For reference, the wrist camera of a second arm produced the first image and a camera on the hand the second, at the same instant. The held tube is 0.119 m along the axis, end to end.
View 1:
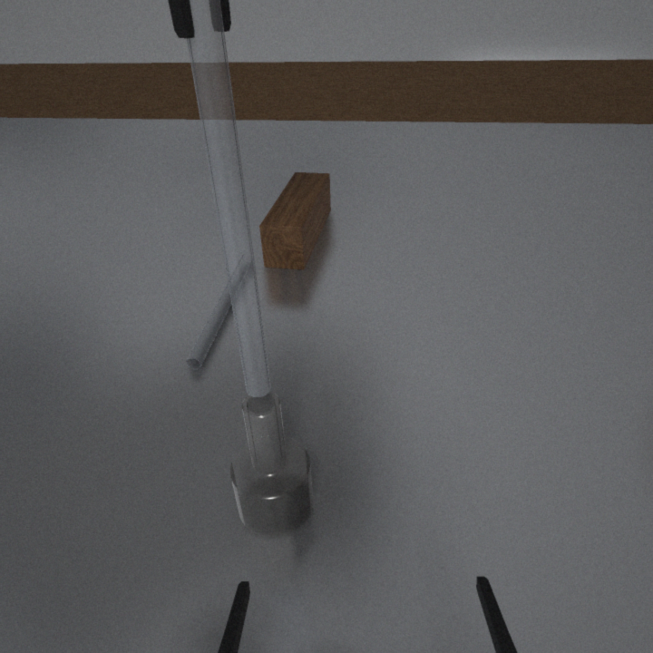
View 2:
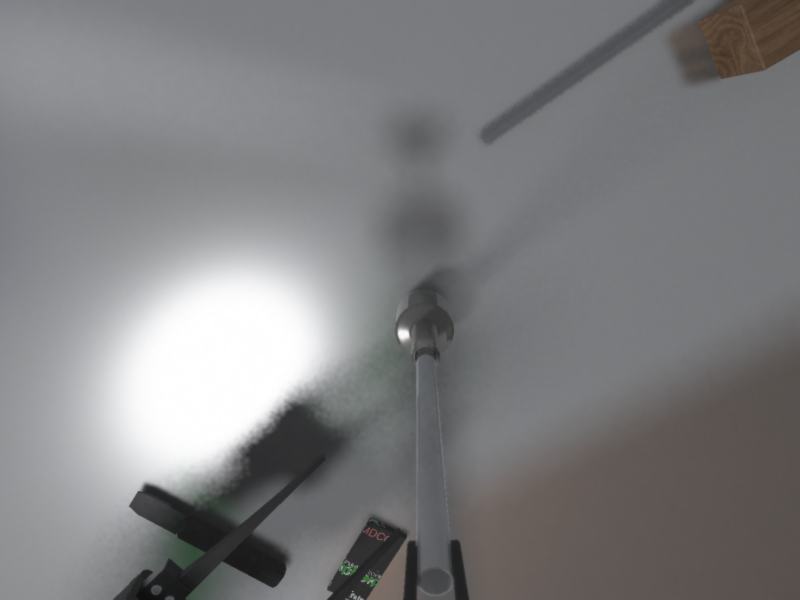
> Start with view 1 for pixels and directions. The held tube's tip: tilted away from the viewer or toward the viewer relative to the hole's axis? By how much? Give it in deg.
0 degrees
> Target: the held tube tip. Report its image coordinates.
[258, 388]
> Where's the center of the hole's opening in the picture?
[260, 403]
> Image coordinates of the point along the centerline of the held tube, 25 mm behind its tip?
[250, 331]
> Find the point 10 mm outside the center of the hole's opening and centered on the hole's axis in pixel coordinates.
[257, 382]
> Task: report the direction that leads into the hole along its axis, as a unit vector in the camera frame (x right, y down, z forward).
[0.03, 0.80, 0.59]
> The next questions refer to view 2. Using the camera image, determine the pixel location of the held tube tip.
[425, 363]
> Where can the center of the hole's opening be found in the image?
[425, 356]
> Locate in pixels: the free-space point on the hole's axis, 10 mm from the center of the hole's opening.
[425, 366]
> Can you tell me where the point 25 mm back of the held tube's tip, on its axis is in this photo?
[426, 389]
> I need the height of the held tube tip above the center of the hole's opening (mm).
6.8 mm
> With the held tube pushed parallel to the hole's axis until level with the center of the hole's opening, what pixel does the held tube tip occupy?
[425, 356]
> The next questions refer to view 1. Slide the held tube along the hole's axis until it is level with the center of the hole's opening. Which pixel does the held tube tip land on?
[260, 403]
